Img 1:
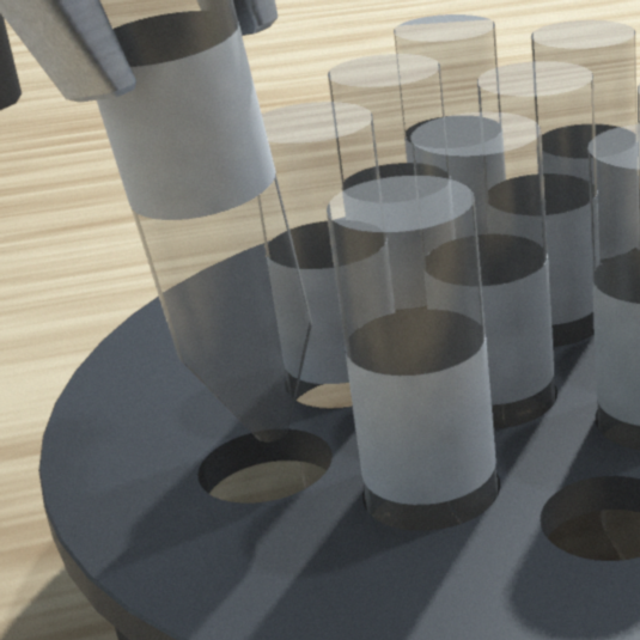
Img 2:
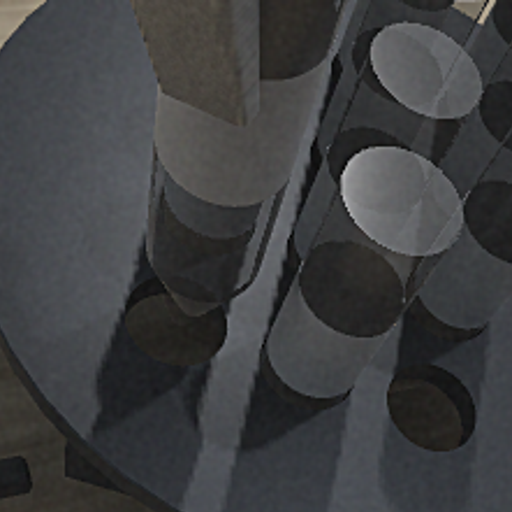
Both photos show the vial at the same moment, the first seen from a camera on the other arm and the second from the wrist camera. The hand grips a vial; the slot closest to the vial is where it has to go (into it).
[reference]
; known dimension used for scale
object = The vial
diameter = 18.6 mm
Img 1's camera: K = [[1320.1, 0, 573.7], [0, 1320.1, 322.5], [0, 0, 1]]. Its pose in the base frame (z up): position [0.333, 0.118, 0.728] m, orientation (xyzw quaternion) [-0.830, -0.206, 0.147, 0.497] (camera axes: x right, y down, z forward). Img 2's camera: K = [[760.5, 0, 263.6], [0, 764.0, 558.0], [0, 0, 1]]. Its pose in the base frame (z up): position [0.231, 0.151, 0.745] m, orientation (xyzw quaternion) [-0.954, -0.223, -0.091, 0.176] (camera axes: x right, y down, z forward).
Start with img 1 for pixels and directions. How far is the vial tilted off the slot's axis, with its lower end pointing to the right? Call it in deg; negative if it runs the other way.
+5
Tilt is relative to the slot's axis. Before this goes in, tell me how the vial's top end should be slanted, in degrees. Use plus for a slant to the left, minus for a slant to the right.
-5°
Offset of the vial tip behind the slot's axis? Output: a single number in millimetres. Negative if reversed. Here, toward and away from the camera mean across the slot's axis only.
-1.4
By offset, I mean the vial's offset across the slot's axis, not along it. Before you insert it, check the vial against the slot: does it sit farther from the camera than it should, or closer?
Closer
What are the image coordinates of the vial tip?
(272, 431)
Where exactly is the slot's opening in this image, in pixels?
(265, 464)
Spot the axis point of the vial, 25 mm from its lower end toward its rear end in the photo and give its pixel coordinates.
(230, 283)
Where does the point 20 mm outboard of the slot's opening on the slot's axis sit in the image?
(244, 344)
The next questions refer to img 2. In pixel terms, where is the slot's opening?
(176, 319)
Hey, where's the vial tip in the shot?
(193, 305)
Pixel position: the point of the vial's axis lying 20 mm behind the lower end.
(207, 236)
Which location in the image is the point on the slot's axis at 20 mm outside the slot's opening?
(194, 248)
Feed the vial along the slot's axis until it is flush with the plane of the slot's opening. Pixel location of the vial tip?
(187, 324)
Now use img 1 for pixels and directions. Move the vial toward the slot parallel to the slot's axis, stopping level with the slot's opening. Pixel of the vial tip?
(278, 467)
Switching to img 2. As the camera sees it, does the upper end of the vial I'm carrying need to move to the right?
Yes
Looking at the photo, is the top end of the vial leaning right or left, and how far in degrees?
Left, 2°
